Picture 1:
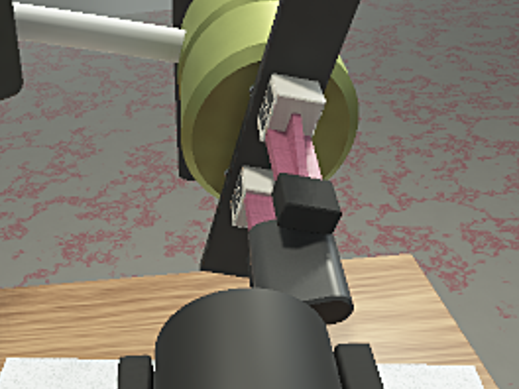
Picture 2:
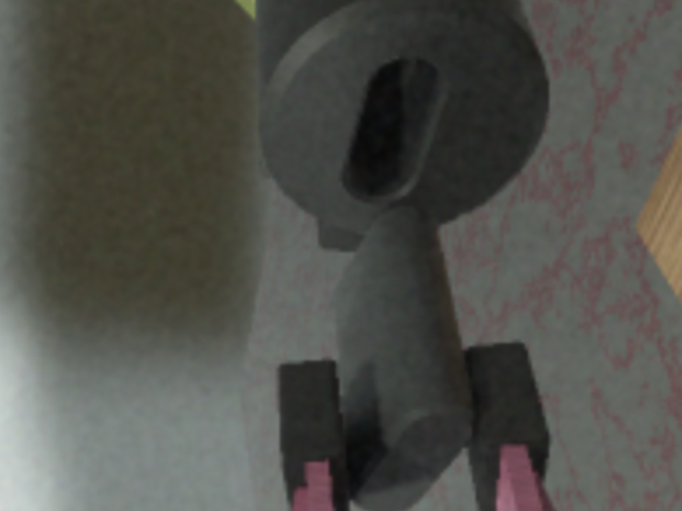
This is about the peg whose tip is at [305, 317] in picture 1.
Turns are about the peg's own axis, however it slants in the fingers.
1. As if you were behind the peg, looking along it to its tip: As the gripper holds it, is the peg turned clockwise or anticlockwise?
clockwise
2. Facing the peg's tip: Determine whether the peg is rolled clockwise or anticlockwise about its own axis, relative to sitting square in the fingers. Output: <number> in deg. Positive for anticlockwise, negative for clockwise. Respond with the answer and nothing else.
27
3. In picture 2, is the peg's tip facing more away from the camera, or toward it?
away
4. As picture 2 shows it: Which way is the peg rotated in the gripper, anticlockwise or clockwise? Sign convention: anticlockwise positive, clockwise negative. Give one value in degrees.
-27
